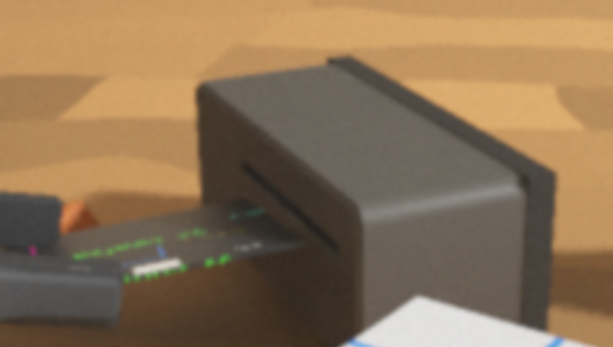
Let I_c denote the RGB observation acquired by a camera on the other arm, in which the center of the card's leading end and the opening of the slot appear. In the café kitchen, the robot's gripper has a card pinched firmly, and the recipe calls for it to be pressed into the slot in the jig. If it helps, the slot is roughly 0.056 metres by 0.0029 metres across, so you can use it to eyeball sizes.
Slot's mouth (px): (287, 206)
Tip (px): (273, 219)
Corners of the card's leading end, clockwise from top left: (246, 198), (304, 239), (305, 243), (247, 202)
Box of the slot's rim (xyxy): [243, 162, 338, 259]
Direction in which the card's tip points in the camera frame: [0.94, -0.20, 0.29]
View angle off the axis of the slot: 70°
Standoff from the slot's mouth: 4.2 mm
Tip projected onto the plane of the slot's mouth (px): (291, 215)
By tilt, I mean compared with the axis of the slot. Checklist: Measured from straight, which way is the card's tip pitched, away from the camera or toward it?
The tip is pitched 7° toward the camera.
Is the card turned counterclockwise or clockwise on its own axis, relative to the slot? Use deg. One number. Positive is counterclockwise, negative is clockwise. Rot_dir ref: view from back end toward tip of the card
12
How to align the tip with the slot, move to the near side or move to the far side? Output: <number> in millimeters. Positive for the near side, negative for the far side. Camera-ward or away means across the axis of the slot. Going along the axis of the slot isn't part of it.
-1.6
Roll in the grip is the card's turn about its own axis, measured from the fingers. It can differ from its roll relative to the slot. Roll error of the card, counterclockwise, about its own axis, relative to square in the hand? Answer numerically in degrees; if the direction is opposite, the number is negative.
6
